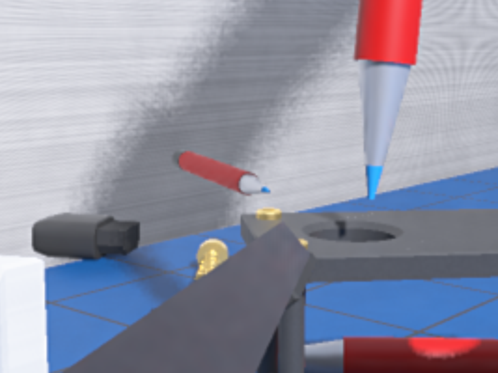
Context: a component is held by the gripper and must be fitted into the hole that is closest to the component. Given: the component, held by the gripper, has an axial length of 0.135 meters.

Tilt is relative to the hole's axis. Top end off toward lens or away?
away
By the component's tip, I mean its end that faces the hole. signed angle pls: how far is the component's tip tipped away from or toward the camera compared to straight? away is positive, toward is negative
-5°
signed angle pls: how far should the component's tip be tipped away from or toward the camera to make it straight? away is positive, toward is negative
+5°
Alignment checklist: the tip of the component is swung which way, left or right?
left
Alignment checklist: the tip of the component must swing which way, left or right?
right
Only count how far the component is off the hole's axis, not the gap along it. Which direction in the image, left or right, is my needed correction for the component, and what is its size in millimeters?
Left, 3.7 mm
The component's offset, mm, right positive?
3.7 mm
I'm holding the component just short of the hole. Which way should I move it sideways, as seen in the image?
Left.
